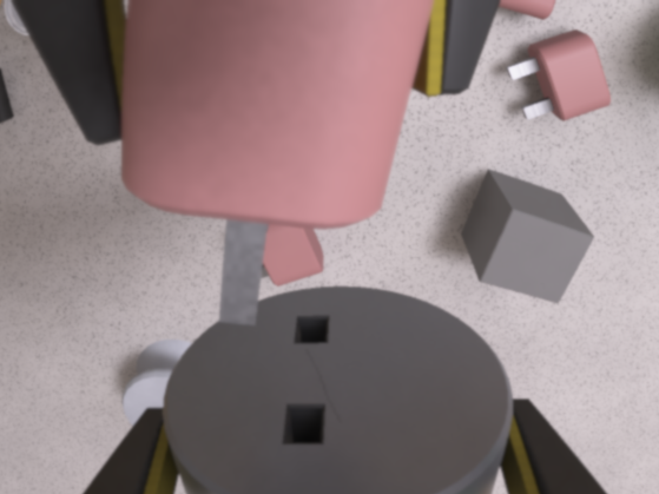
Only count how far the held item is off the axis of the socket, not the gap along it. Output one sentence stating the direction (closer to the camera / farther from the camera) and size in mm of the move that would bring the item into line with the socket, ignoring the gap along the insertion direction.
Move it 1 mm farther from the camera.
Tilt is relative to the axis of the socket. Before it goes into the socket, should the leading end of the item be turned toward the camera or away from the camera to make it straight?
toward
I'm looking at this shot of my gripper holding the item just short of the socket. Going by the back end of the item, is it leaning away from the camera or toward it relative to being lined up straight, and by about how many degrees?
Toward the camera, 2°
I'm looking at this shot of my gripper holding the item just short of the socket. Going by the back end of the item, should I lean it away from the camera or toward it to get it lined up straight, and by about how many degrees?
Away from the camera, 2°
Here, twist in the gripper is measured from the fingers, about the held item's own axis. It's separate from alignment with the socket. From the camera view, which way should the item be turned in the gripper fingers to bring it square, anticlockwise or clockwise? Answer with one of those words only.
anticlockwise
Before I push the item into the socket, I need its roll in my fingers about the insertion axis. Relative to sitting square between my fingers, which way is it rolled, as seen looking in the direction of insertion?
Clockwise
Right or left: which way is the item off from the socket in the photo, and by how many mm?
Left, 7 mm
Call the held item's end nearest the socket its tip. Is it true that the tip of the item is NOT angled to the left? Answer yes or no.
no
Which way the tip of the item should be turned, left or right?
It should be turned to the right.
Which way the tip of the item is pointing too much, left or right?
It points too much to the left.
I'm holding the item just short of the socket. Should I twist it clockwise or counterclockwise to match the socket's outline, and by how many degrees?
Clockwise, 3 degrees.
